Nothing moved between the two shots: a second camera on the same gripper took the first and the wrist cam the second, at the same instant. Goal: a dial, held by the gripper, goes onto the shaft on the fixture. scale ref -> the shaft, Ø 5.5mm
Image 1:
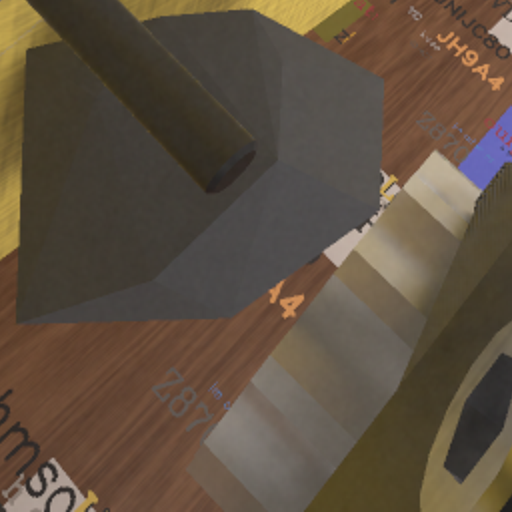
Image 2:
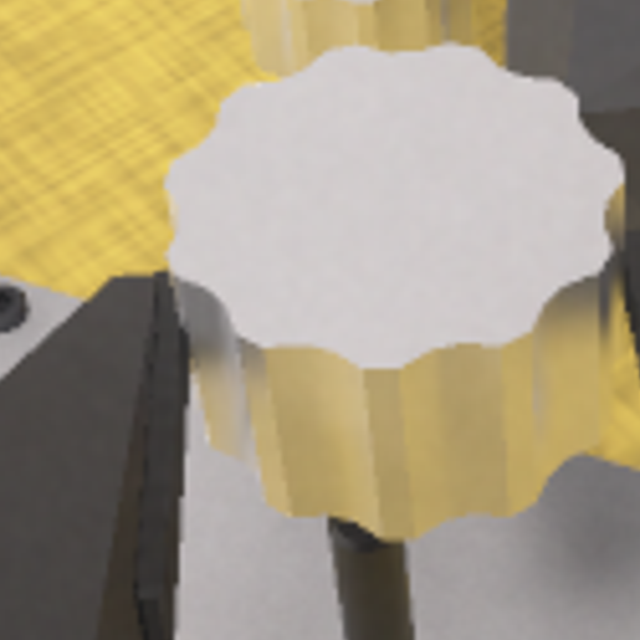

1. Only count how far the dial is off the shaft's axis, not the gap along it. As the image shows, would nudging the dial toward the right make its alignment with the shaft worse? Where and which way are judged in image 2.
Yes
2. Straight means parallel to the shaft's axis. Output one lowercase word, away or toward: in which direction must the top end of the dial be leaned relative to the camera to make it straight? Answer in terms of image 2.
toward
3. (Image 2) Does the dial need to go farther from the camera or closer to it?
Closer to the camera, by 4.1 mm.
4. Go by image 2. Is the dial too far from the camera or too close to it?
Too far from the camera, by 4.1 mm.
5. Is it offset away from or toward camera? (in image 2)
Away
